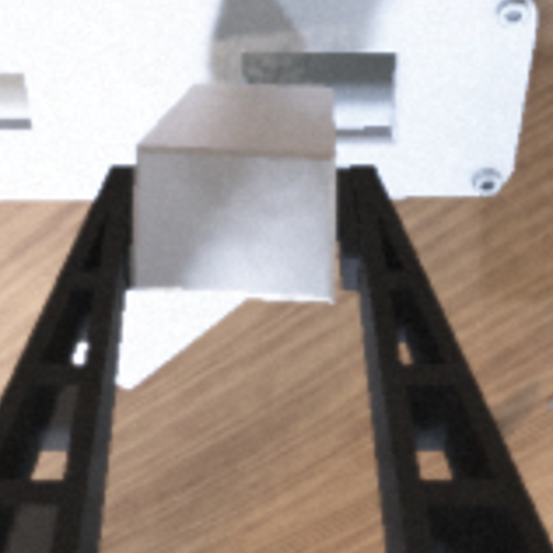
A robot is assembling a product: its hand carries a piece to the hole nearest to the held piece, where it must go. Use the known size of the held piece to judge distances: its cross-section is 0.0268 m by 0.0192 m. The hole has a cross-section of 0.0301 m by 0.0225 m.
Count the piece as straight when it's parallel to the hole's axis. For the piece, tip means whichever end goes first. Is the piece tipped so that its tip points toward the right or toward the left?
Its tip points toward the right.
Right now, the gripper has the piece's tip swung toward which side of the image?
Right
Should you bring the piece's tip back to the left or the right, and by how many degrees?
The left, 2°
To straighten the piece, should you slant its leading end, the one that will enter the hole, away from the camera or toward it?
toward
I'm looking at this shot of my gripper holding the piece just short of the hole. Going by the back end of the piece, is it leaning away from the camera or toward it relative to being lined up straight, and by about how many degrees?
Toward the camera, 32°
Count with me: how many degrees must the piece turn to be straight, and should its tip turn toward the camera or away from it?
32 degrees, toward the camera.
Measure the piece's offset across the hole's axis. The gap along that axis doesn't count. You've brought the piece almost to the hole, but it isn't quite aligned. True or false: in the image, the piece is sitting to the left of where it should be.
True
